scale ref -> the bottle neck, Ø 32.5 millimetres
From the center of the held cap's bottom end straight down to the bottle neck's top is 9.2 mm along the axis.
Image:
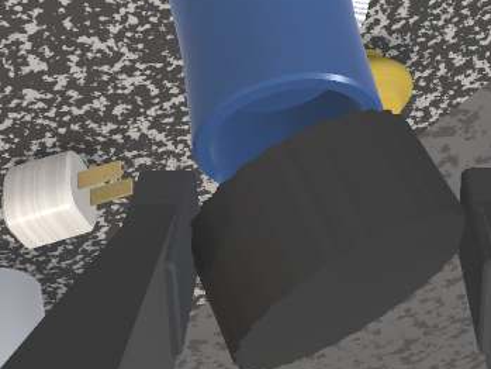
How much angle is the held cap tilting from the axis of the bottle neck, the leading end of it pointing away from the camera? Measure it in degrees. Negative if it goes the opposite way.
-8
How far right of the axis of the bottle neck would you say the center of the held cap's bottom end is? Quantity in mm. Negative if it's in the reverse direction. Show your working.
Leading end at (303, 188), bottle neck at (290, 139)
Gap along the axis ≈ 9.2 mm
Pushed straight on, it lands at (293, 139)
Its miss has a component of 2.2 px right
Scale that way ≈ 6.05 px/mm
Offset = 2.2 / 6.05 = 0.4 mm
So: 0.4
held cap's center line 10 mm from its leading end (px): (332, 245)
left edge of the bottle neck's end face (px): (198, 161)
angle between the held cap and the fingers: 39 degrees
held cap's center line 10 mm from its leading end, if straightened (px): (315, 248)
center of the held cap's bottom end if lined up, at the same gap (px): (301, 188)
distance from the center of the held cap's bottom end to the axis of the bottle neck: 0.4 mm
